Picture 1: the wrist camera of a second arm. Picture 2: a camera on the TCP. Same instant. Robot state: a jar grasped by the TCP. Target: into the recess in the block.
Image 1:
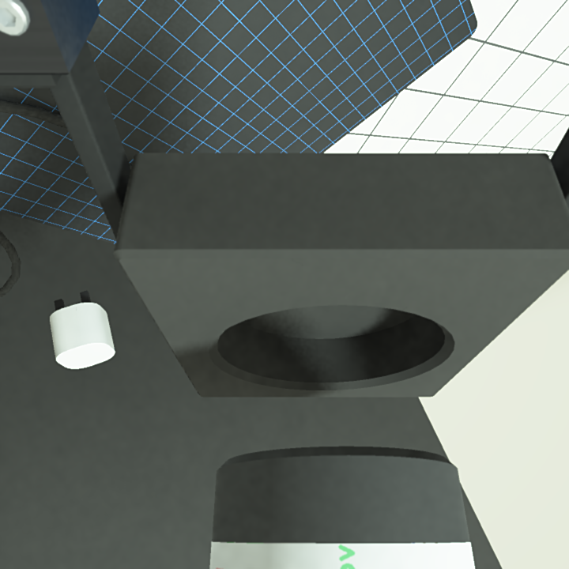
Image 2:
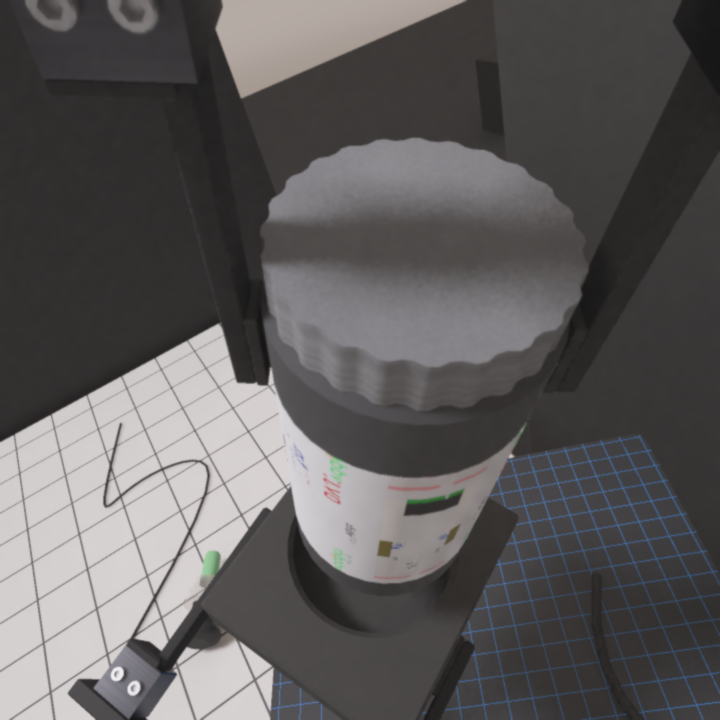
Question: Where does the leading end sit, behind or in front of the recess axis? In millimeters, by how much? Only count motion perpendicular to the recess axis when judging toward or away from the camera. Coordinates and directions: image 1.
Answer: Behind, 4.0 mm
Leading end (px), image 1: x=334, y=464
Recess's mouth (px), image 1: x=329, y=357
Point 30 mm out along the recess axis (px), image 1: x=335, y=479
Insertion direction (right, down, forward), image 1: [0.00, -0.88, 0.48]
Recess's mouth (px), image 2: x=373, y=544
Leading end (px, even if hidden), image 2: x=382, y=509
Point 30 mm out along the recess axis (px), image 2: x=377, y=515
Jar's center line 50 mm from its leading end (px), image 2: x=392, y=439
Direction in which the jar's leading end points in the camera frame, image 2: [-0.03, 0.58, 0.81]
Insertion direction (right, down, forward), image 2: [-0.02, 0.58, 0.81]
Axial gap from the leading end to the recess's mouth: 26.3 mm
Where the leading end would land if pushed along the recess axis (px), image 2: x=378, y=535
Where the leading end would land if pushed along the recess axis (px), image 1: x=329, y=362
